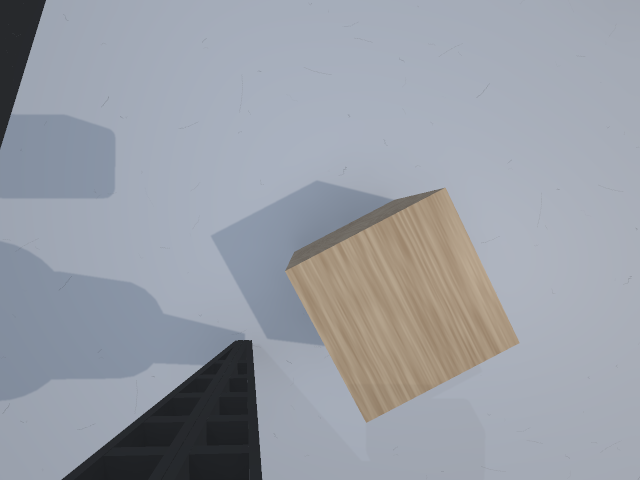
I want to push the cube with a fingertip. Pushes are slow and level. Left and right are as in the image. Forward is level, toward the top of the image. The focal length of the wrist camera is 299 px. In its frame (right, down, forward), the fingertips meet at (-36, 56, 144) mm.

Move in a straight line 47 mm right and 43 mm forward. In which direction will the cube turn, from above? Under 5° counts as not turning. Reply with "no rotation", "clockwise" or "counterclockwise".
clockwise
